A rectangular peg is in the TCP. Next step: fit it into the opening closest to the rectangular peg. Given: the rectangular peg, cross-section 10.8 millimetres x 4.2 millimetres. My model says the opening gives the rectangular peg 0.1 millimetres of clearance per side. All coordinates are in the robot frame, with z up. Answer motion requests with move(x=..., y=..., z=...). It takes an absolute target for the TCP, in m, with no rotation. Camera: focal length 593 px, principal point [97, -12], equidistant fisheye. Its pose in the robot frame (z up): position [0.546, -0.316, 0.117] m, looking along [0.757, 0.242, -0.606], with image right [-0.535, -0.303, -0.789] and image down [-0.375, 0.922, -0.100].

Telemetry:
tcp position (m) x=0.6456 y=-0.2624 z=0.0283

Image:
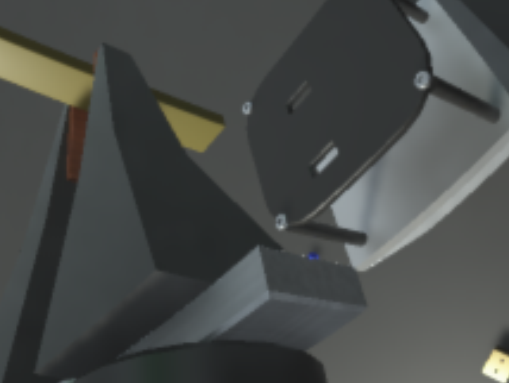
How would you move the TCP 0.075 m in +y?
move(x=0.6456, y=-0.1874, z=0.0283)
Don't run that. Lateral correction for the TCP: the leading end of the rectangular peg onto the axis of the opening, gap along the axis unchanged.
move(x=0.6482, y=-0.2642, z=0.0268)
